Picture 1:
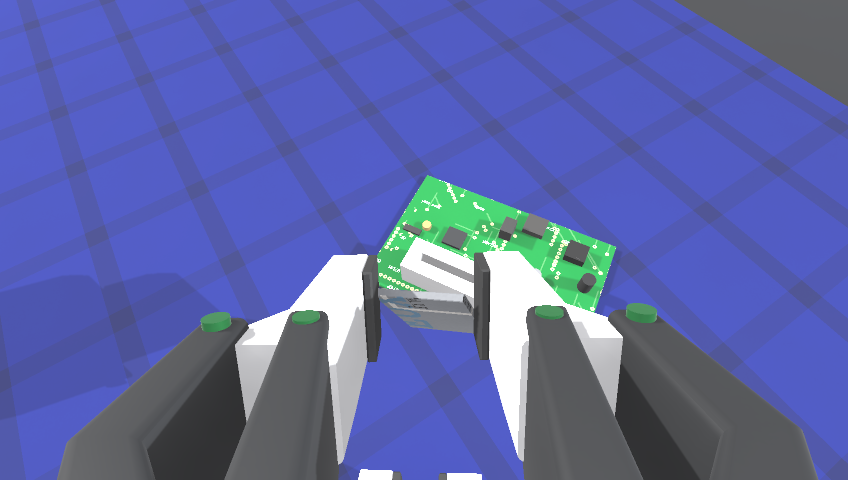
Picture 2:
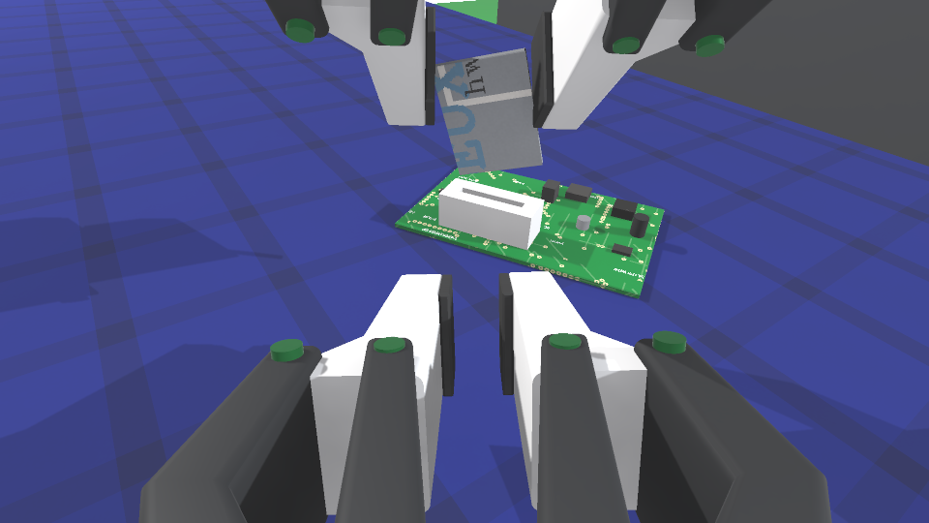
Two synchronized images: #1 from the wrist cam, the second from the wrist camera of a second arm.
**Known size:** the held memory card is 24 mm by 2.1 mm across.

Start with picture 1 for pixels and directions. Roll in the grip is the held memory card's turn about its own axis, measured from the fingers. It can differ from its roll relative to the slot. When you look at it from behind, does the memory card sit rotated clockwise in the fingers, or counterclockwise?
clockwise
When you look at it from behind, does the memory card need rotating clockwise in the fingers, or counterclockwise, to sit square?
counterclockwise
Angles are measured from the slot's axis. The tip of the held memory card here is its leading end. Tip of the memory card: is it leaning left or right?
Right.
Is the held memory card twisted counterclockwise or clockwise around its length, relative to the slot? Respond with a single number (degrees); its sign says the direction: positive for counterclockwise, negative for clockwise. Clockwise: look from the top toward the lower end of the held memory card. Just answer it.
16
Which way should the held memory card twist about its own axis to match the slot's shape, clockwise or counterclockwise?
clockwise
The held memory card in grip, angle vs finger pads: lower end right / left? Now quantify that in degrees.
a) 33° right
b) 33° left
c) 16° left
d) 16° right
d
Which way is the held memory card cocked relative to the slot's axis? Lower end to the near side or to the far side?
far side
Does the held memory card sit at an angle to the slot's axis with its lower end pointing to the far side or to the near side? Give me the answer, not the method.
far side
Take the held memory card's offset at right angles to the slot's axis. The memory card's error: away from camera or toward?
Toward the camera.
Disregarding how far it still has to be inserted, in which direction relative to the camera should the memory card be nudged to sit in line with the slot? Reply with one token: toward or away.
away
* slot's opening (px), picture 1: (448, 268)
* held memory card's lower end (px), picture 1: (447, 327)
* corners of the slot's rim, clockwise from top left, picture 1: (422, 252), (478, 276), (475, 284), (418, 259)
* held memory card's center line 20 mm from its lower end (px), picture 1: (430, 308)
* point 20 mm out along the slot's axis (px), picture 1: (449, 243)
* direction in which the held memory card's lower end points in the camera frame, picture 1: [0.29, 0.43, 0.86]
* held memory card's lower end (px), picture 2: (500, 168)
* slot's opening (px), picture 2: (491, 196)
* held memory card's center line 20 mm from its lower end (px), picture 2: (486, 103)
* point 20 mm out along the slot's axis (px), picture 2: (495, 146)
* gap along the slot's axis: 28.7 mm
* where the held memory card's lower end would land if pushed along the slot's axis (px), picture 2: (493, 250)
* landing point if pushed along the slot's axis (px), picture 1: (445, 354)
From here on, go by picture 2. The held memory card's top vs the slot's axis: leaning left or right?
left
